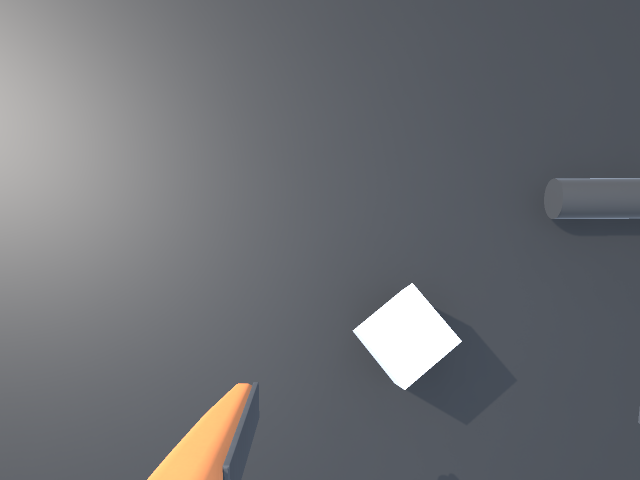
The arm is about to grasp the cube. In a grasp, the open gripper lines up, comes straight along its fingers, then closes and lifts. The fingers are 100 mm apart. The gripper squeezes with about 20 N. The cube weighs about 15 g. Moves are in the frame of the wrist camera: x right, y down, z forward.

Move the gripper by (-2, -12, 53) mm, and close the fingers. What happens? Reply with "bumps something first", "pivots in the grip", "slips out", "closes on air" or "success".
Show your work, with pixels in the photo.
Open fingertips: (271, 320) and (538, 322)
Their height above the table: 11 mm
Way in: clear.
The fingers overlap it by 17 mm from their tips.
Width at the pads: 35 mm
Once gripped, the pads press on it head-on.
Weight: about 15 g
Center of mass: (403, 335)
The pads can hold that.
Answer: success
